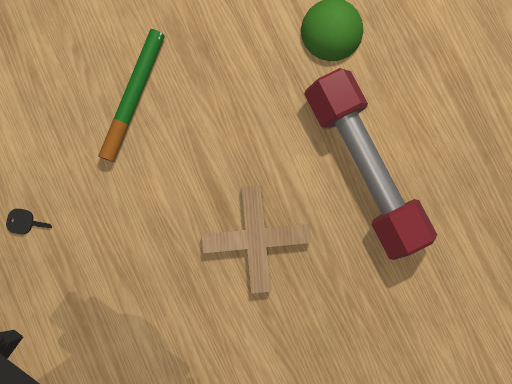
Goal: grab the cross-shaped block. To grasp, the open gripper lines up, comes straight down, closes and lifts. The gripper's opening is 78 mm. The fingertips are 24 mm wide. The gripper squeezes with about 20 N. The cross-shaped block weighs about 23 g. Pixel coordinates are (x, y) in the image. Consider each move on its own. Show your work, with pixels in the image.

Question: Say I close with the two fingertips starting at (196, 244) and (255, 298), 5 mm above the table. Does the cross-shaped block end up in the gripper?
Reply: Way in: a finger hits the cross-shaped block at (263, 289).
Answer: No.

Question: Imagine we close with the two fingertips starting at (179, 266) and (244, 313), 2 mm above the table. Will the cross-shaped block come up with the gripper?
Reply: Way in: clear.
Between the pads: nothing. They close 8 mm to the side of it.
Answer: No
